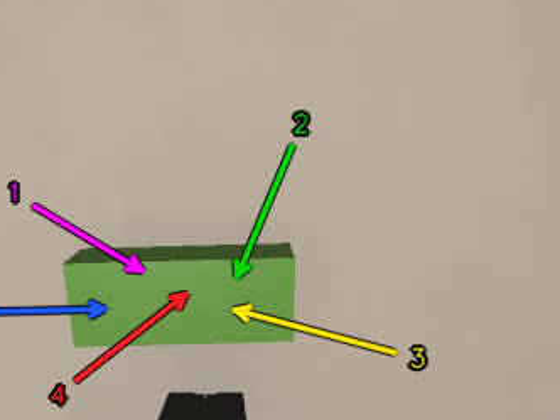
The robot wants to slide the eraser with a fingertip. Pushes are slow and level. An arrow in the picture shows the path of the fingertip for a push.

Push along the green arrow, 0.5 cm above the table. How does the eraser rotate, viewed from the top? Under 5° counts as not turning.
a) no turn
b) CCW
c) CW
c

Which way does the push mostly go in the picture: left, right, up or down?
down

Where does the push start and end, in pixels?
From (292, 146) to (237, 276)
